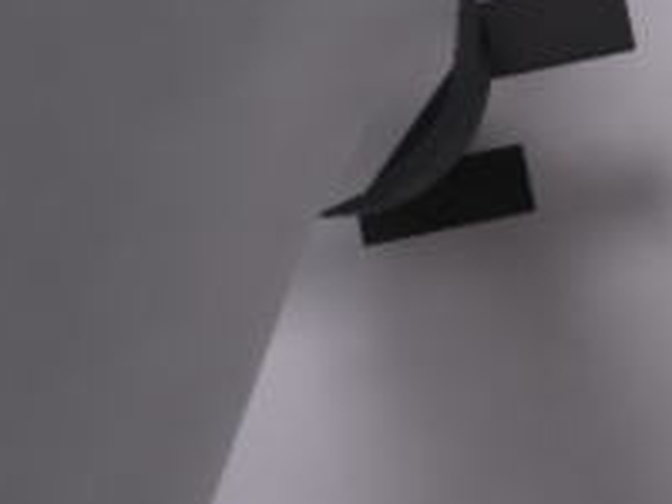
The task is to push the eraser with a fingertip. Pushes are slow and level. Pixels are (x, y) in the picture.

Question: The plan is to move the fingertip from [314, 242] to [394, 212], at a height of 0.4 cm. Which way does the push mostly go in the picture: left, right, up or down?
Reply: right

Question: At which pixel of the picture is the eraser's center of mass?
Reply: [445, 195]

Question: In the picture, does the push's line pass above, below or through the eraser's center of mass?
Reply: Through it

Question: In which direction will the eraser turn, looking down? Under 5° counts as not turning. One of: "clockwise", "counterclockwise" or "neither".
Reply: neither
